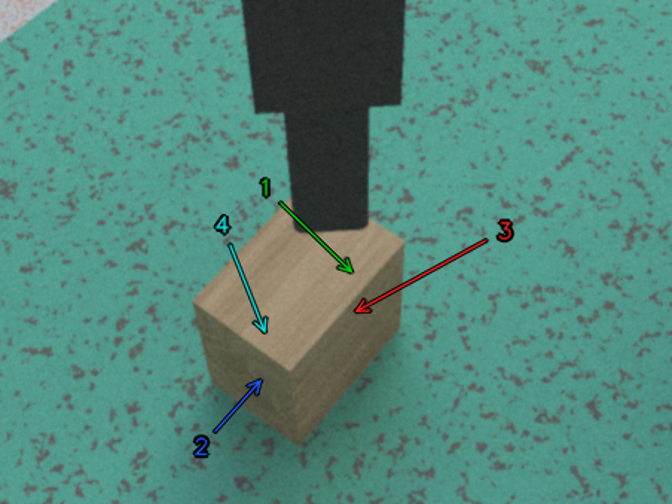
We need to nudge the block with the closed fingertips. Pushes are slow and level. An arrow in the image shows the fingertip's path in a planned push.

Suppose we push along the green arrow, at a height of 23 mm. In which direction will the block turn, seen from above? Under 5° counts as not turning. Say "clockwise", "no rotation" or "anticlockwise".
clockwise
